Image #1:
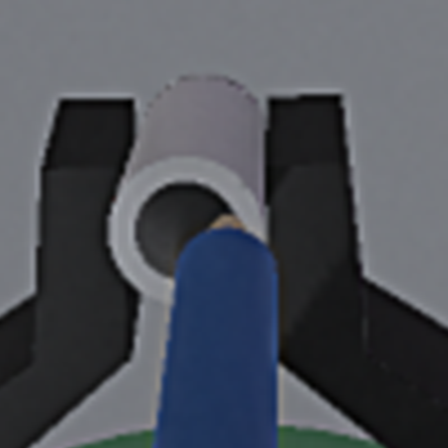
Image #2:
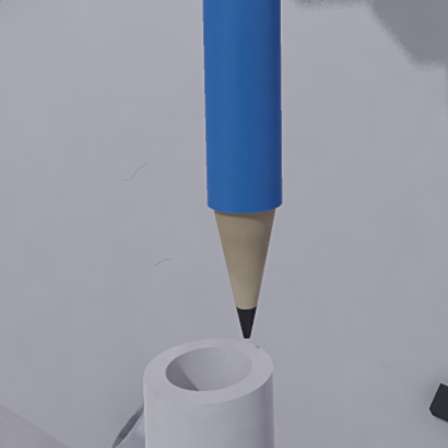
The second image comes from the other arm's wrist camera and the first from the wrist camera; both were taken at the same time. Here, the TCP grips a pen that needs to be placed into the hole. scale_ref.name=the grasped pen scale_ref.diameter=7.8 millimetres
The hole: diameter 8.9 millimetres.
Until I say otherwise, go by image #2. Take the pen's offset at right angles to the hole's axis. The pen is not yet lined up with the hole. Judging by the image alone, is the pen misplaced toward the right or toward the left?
Toward the right
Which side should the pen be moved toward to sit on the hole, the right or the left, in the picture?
left
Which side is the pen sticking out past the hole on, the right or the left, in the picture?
right
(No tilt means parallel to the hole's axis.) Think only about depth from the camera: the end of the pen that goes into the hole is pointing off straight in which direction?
Away from the camera
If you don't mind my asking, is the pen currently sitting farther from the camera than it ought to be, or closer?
farther
